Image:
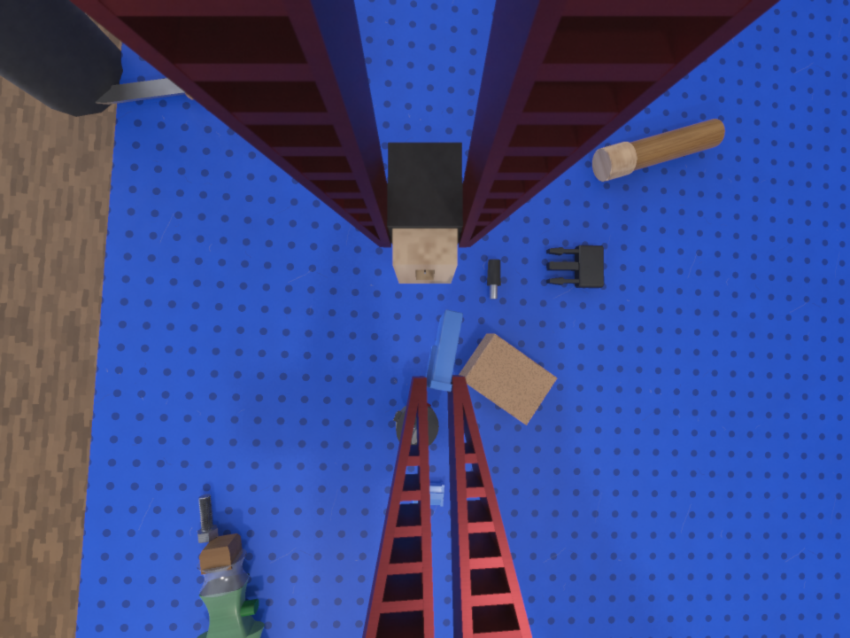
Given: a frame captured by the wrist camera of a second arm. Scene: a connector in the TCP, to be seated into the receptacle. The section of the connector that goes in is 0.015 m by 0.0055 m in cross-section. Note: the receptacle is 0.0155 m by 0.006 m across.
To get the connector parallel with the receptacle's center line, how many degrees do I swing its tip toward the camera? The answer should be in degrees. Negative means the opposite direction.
5
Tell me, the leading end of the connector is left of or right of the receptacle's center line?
right
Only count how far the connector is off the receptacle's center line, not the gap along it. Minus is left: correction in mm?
-8.3 mm
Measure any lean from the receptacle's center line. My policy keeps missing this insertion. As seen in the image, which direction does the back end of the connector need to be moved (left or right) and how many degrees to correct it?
Right, 11 degrees
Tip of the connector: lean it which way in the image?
Left
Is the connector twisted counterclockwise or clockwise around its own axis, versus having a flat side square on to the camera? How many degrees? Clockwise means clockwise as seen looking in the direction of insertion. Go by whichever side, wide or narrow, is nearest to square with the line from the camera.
6° clockwise
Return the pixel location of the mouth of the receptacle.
(425, 275)
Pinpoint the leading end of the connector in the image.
(451, 315)
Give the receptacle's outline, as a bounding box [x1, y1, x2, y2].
[415, 269, 434, 280]
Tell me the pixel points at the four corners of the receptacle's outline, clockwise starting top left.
(415, 269), (434, 269), (433, 280), (416, 280)
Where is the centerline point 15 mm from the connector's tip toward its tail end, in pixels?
(442, 361)
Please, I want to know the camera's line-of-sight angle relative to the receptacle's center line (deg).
78
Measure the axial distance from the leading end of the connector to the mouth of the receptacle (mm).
12.7
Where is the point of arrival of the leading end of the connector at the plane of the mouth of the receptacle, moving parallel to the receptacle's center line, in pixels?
(450, 276)
